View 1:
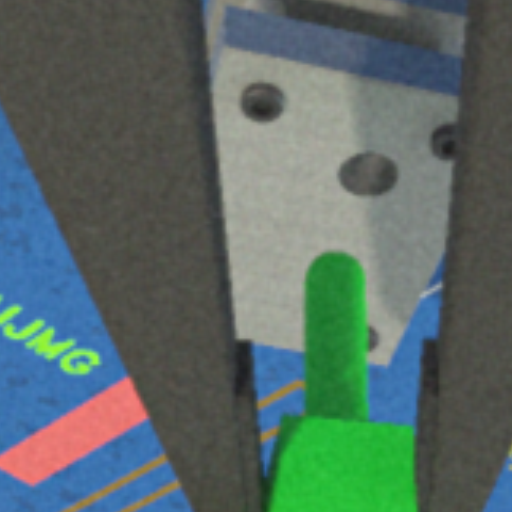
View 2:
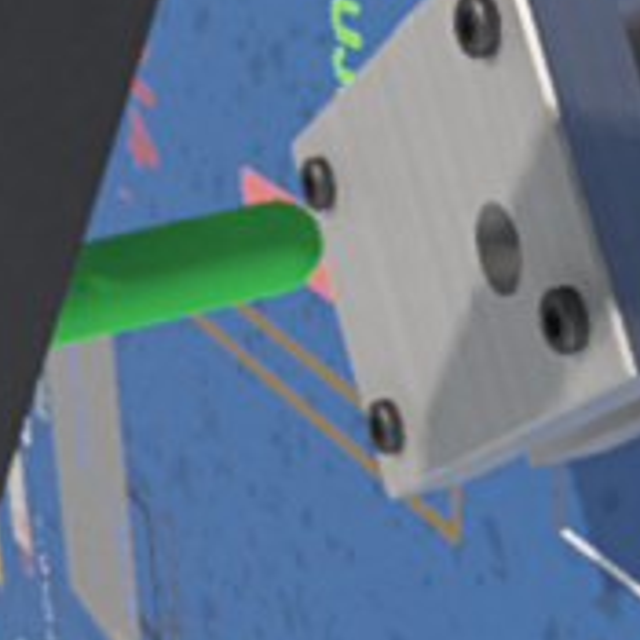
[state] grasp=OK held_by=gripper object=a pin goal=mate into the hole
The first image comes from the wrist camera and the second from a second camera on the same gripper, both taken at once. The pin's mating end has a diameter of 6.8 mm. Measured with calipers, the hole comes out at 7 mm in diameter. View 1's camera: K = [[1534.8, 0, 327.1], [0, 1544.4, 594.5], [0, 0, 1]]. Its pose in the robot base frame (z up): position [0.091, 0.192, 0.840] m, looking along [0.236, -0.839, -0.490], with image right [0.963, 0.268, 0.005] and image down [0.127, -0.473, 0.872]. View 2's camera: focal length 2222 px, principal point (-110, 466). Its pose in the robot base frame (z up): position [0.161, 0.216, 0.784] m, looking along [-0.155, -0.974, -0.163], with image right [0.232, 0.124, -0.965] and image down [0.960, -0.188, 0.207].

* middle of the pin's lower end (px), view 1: (335, 257)
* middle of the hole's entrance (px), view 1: (368, 175)
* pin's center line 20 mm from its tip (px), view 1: (335, 412)
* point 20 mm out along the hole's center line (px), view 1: (371, 312)
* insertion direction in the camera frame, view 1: [0.00, -0.87, 0.49]
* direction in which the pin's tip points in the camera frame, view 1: [0.00, -0.90, 0.43]
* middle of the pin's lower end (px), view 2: (319, 235)
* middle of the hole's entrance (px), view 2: (498, 249)
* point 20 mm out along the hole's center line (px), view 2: (237, 303)
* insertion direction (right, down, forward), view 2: [0.96, -0.21, 0.16]
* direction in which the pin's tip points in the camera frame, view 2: [0.97, -0.23, 0.10]
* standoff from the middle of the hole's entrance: 12.5 mm
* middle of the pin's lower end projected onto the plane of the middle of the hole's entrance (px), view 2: (480, 202)
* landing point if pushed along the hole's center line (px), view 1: (334, 173)
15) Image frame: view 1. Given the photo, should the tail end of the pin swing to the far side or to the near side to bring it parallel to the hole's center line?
near side
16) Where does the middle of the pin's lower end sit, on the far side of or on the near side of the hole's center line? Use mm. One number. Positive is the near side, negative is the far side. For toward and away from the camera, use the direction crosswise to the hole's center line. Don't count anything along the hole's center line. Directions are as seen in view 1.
0.4
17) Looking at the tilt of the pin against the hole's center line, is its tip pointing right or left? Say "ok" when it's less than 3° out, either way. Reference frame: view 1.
ok
